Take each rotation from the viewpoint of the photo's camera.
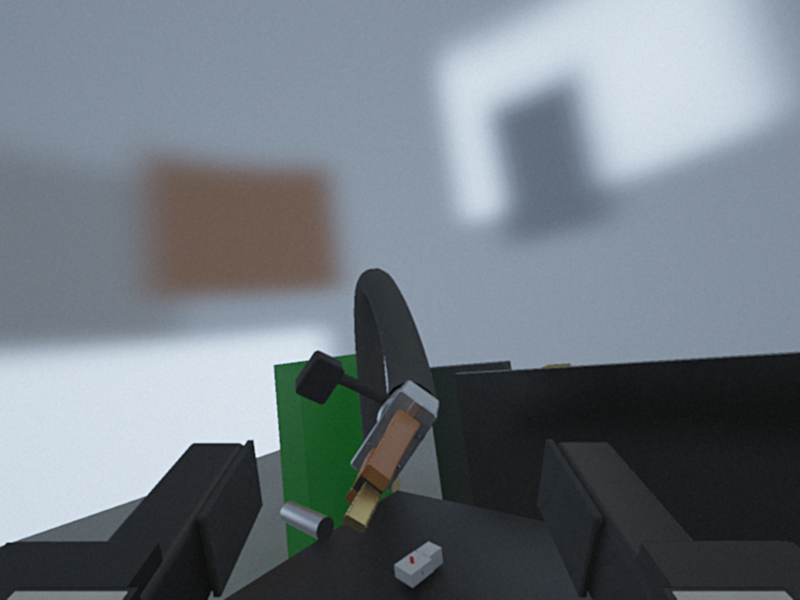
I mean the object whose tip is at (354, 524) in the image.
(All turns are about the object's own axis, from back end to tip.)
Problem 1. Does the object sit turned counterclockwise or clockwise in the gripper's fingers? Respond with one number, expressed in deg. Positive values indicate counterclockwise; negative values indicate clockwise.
10
